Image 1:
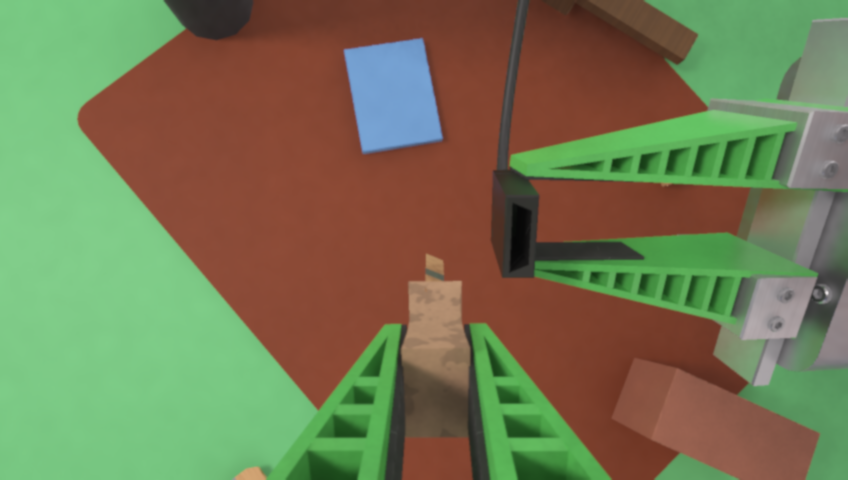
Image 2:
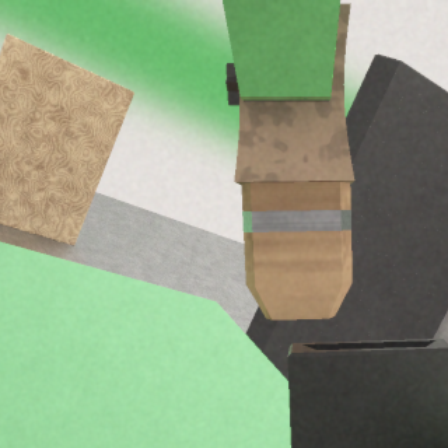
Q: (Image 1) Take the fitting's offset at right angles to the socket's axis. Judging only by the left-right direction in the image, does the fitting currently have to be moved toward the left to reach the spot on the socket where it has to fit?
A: No

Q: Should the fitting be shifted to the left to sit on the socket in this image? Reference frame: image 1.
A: No

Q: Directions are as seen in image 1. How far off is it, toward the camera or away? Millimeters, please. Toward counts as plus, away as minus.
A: -4 mm

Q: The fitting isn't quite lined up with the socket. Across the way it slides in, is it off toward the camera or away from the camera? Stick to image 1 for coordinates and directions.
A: away
